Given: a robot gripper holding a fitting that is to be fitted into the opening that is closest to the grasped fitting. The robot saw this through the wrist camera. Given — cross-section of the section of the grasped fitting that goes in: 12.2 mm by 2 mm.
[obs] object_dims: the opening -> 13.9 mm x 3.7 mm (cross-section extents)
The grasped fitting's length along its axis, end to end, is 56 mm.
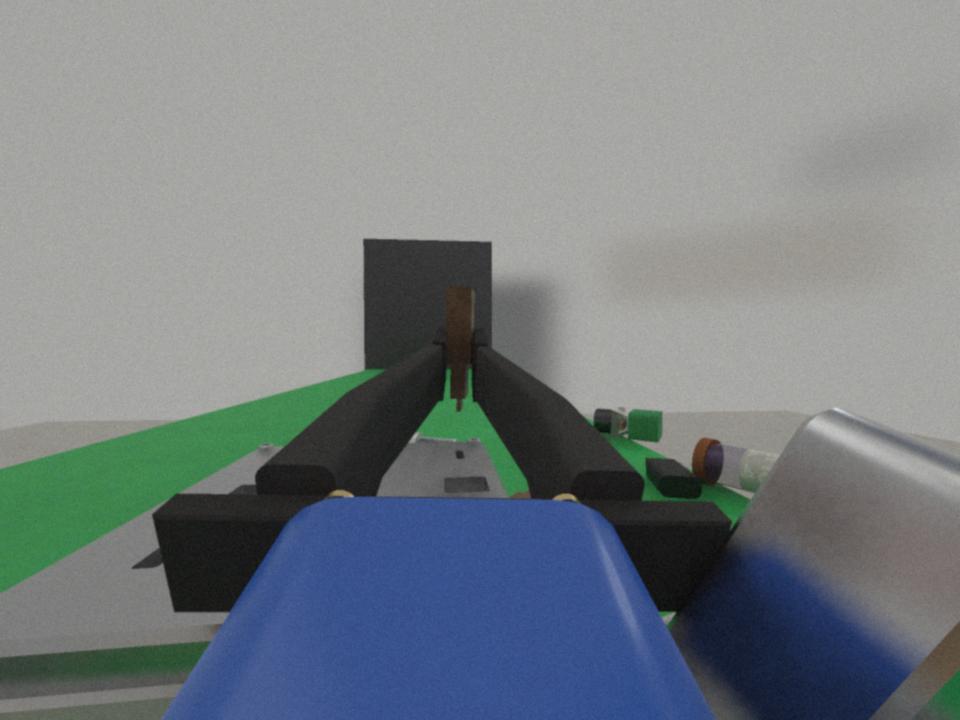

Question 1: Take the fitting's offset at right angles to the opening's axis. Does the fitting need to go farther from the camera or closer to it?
Closer to the camera, by 9.4 mm.
